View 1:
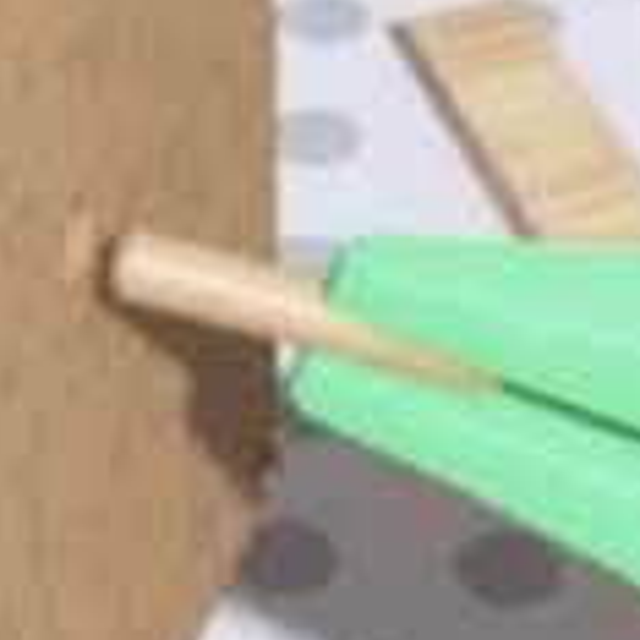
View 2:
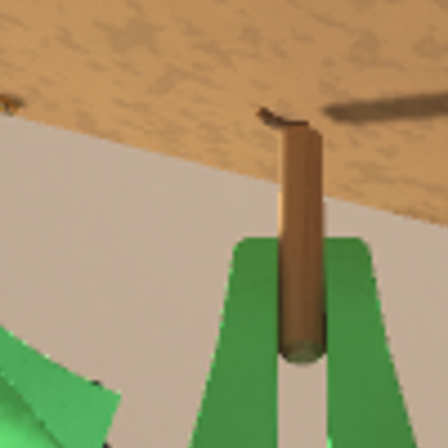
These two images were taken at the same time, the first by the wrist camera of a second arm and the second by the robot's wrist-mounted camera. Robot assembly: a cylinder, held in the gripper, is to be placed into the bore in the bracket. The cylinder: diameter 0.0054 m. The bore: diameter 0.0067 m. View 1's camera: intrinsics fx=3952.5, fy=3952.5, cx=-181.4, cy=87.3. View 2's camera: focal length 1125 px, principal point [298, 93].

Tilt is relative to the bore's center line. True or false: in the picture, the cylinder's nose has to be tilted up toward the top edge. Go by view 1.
False
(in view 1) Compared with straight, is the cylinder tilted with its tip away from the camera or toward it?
It's tilted with its tip toward the camera.
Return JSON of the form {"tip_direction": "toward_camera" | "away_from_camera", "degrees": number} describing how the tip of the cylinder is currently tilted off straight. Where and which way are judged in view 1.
{"tip_direction": "toward_camera", "degrees": 19.9}
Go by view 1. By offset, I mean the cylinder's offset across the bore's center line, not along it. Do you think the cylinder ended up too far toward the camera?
No
